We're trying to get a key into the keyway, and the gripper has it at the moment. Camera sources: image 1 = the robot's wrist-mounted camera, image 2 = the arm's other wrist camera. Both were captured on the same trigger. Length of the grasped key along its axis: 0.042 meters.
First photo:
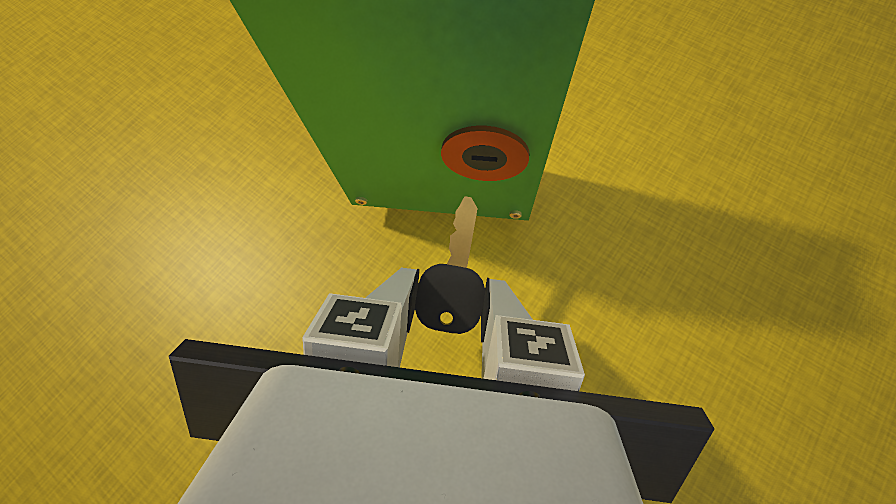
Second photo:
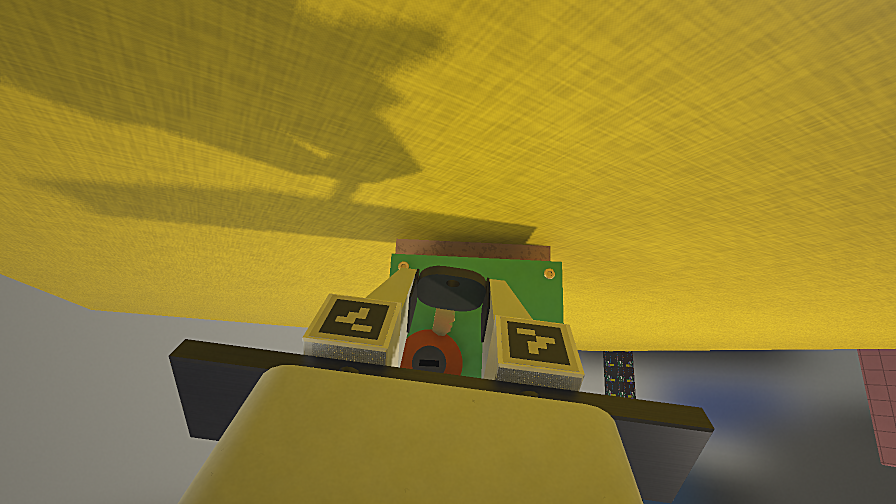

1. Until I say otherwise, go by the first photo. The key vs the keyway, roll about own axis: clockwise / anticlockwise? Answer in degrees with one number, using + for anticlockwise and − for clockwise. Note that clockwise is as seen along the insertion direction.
-5

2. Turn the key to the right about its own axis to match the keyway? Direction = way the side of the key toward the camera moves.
No

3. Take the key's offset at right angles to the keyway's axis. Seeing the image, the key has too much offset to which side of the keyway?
The left

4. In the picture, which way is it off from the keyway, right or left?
left

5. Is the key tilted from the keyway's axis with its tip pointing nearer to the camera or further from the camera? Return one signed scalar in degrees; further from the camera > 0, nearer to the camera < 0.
-20

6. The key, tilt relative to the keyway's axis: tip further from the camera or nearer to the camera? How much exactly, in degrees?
Nearer, 20 degrees

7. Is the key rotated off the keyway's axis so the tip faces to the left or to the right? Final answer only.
Right

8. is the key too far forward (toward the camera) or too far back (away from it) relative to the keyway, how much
too far back, 11.0 mm

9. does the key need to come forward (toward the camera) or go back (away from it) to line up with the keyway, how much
forward, 11.0 mm
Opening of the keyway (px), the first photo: [484, 158]
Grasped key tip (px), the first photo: [467, 197]
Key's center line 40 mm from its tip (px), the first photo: [445, 324]
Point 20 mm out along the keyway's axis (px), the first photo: [477, 221]
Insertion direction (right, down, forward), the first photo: [0.13, -0.93, 0.34]
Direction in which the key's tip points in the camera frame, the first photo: [0.17, -0.98, -0.01]
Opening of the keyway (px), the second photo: [429, 363]
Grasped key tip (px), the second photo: [441, 333]
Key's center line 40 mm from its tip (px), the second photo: [454, 275]
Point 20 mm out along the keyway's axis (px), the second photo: [427, 362]
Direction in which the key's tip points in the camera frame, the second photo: [-0.11, 0.58, 0.81]
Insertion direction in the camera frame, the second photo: [-0.02, 0.26, 0.96]
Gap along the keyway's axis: 7.3 mm
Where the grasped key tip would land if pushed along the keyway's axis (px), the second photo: [441, 334]
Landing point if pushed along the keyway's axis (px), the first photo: [470, 176]

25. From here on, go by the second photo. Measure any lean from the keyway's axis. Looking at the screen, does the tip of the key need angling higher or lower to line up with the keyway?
Higher
